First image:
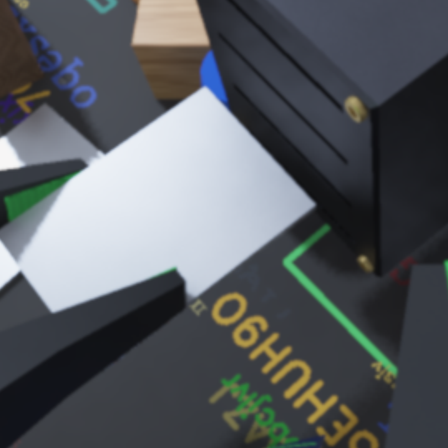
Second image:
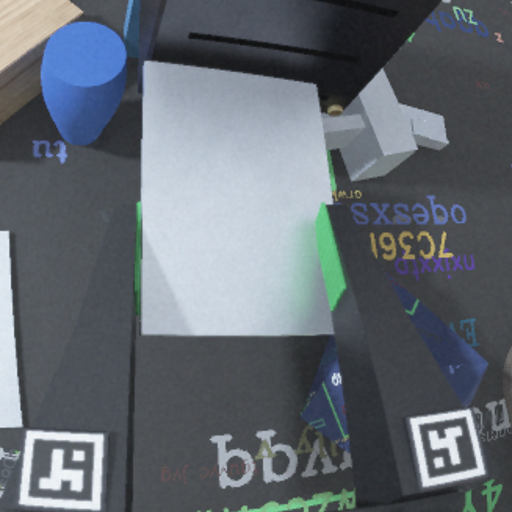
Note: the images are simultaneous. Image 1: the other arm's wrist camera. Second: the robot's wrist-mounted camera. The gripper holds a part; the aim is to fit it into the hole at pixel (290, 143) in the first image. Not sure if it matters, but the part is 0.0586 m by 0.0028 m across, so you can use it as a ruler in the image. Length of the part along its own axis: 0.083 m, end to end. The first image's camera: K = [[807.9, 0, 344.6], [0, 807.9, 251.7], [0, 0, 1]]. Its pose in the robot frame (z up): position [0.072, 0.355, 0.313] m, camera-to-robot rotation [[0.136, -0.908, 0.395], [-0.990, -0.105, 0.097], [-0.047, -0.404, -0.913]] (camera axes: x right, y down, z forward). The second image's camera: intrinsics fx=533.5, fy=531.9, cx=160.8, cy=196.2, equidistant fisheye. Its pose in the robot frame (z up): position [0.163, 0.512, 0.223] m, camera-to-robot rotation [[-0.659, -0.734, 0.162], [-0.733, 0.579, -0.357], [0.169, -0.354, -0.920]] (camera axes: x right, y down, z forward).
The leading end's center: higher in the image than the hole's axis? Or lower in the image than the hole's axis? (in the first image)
Higher
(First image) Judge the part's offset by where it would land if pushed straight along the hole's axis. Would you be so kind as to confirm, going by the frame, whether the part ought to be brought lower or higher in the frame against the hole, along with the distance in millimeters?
Lower, 5.1 mm
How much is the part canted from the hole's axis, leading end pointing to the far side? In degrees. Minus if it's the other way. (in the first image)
0
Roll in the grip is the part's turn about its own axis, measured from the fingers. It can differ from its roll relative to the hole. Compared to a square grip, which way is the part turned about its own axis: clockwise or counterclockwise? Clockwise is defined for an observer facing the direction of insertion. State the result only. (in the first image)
Clockwise
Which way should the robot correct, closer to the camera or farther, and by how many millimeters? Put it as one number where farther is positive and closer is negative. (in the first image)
-15.8 mm
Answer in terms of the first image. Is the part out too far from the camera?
Yes
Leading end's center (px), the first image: [259, 145]
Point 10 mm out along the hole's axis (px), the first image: [264, 161]
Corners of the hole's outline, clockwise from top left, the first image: [232, 82], [351, 203], [351, 208], [234, 87]
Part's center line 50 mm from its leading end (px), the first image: [134, 237]
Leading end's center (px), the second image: [233, 73]
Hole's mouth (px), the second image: [279, 47]
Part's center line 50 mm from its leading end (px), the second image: [243, 220]
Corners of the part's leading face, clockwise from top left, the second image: [145, 60], [316, 84], [312, 88], [143, 65]
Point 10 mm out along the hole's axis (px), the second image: [282, 73]
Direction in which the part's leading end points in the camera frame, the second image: [0.00, -0.93, 0.36]
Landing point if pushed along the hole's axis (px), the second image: [232, 62]
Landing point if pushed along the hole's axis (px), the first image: [270, 137]
